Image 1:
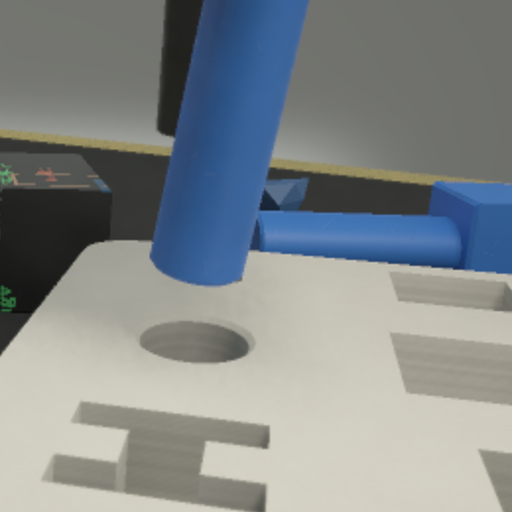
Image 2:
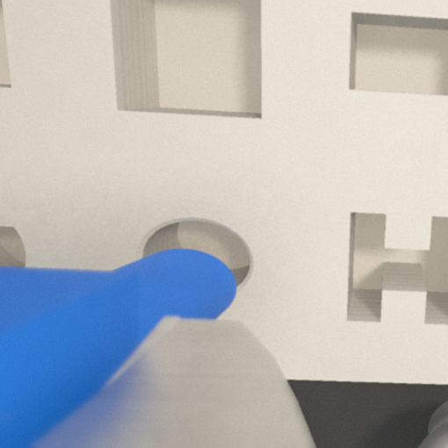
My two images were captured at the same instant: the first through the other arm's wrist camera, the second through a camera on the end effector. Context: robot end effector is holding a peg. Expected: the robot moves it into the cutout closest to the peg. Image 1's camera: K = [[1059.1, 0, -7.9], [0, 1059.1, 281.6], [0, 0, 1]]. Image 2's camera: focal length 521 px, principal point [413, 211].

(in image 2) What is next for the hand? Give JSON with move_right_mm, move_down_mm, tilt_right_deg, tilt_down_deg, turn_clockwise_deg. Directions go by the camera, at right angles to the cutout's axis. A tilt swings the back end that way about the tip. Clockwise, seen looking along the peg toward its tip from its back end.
{"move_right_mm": -2.5, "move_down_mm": -0.9, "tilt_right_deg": -1, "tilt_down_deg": 7, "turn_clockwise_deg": 0}
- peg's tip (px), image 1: [195, 268]
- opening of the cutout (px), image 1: [194, 337]
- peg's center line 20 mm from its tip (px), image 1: [221, 152]
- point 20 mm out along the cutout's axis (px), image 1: [204, 224]
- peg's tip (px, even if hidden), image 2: [185, 285]
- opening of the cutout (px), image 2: [195, 261]
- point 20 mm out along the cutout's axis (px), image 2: [157, 294]
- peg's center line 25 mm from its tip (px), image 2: [124, 322]
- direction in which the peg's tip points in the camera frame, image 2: [-0.05, -0.10, 0.99]
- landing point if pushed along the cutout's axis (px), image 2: [206, 264]
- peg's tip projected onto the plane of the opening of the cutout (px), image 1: [188, 341]
